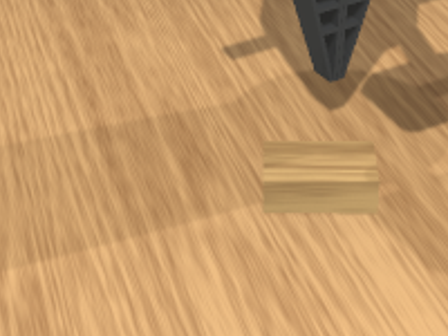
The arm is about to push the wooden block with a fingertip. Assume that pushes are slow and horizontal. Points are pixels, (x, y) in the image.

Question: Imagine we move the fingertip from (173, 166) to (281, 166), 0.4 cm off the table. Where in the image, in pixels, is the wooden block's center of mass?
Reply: (318, 176)

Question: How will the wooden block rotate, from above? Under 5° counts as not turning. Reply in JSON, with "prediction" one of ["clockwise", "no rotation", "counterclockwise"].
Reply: {"prediction": "clockwise"}
